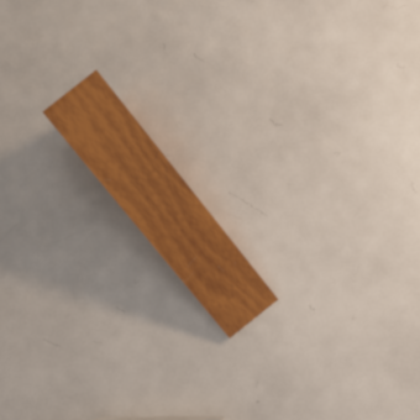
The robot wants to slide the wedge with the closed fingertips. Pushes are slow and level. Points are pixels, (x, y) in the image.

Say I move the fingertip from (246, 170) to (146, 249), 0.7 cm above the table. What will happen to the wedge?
It slides, and turns clockwise by about 45° (seen from above).
